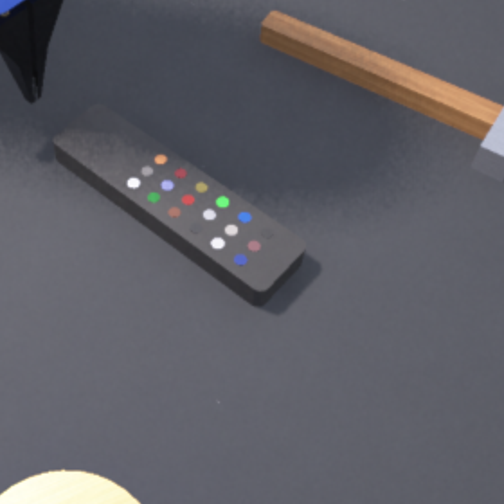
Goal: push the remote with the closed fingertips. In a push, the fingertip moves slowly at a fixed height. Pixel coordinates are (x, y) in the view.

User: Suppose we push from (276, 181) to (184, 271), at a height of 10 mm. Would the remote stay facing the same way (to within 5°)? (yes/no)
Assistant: no
